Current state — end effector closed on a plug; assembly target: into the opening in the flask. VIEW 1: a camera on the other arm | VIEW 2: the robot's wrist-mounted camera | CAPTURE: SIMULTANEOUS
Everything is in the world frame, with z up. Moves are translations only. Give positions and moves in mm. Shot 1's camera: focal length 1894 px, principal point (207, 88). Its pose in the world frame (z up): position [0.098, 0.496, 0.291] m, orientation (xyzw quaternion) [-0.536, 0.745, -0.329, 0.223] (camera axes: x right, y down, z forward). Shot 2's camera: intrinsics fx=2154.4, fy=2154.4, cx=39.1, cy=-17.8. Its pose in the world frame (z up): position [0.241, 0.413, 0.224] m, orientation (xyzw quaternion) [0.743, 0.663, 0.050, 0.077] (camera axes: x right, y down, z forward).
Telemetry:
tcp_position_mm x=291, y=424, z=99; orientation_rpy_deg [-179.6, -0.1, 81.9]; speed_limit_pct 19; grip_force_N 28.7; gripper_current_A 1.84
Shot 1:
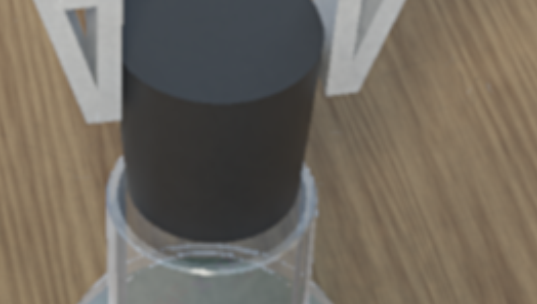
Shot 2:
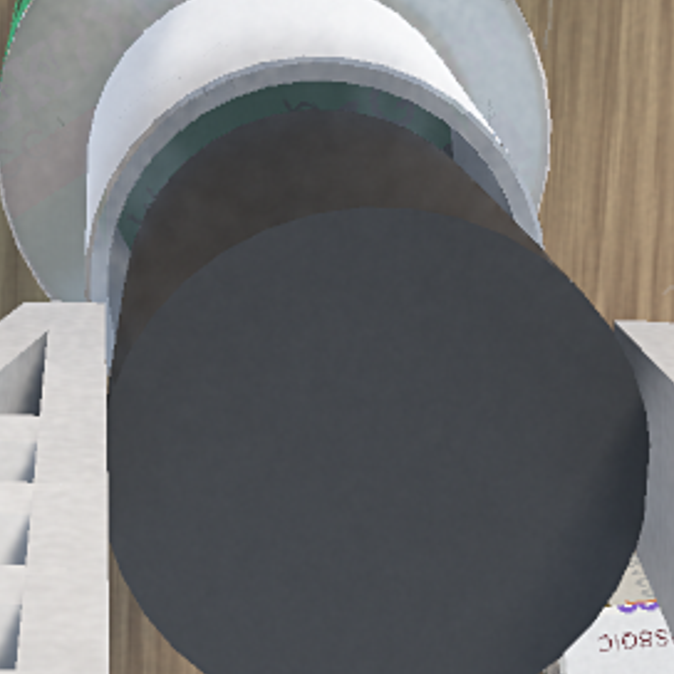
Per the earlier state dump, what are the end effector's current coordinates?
x=291, y=424, z=99
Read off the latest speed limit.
19%
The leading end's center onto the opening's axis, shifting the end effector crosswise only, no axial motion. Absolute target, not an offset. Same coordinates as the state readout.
x=291, y=424, z=99
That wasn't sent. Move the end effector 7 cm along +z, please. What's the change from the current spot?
x=0, y=0, z=70
